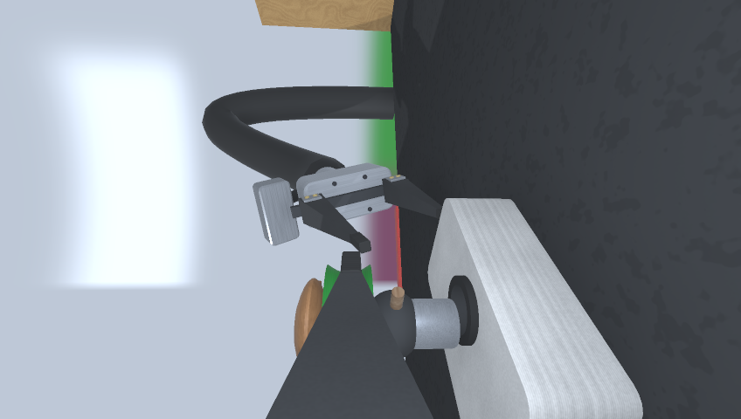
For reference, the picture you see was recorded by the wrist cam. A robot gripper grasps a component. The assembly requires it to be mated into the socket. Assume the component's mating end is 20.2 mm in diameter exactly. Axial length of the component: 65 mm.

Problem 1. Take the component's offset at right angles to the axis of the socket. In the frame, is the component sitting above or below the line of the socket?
Below
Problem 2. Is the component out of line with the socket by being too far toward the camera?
No
